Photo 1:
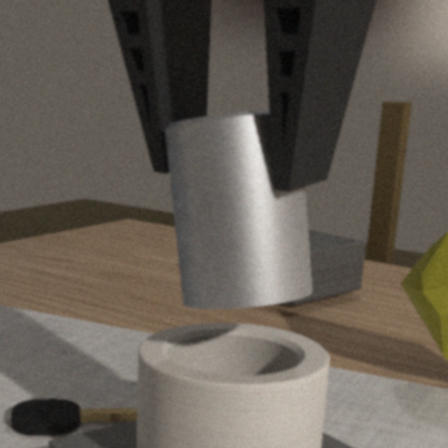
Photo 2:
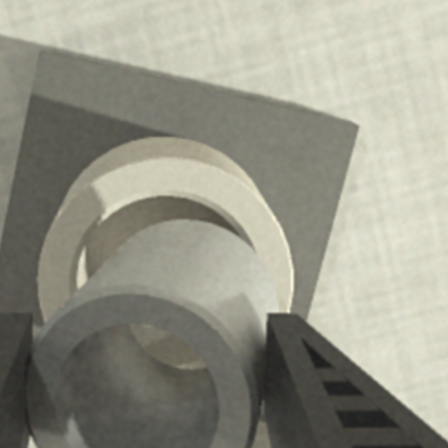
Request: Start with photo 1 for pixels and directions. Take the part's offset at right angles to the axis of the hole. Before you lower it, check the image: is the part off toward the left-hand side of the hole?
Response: No
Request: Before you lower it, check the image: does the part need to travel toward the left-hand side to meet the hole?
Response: Yes
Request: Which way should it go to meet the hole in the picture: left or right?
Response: Left
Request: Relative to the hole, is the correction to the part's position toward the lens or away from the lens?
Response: Away from the lens
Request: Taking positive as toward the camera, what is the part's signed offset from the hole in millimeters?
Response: +2.5 mm
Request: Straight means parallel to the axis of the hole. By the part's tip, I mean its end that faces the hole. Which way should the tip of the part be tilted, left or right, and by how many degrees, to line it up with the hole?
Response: Left, 8 degrees
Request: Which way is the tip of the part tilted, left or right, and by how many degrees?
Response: Right, 8 degrees
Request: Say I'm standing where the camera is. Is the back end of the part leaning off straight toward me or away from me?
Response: Away
